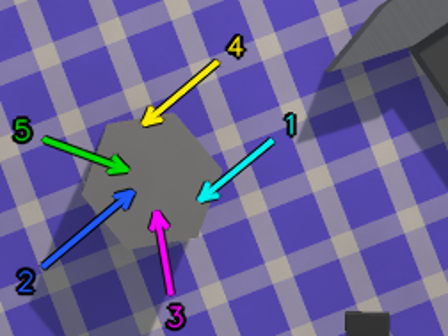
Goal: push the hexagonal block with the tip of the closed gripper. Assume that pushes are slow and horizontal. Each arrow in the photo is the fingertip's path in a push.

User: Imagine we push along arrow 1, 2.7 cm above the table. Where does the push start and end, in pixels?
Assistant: From (271, 141) to (201, 199)

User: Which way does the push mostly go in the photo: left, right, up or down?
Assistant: left

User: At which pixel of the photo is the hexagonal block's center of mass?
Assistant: (150, 179)

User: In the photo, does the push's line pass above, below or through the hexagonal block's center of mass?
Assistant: Below it

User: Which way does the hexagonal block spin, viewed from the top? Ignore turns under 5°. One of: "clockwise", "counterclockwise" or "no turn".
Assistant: clockwise
